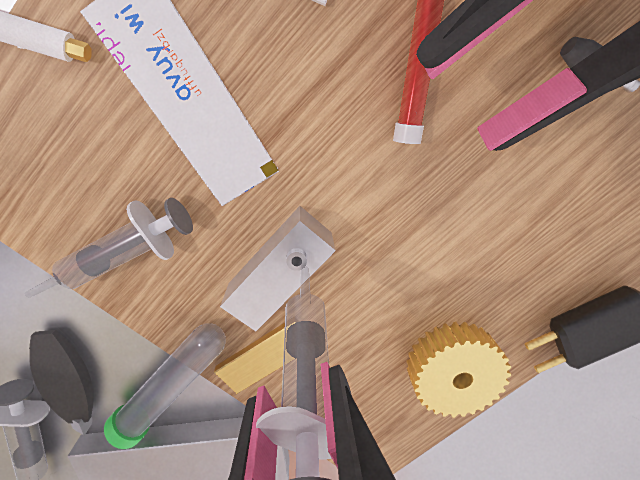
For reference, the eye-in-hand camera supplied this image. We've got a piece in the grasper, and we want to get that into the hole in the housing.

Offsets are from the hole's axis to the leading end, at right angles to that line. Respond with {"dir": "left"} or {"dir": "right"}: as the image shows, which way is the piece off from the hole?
{"dir": "right"}
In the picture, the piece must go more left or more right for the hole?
More left
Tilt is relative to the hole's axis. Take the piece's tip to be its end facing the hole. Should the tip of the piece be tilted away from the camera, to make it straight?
Yes
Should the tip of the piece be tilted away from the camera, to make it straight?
Yes
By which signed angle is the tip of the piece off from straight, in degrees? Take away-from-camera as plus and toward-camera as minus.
-14°
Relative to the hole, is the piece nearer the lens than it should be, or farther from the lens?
Farther
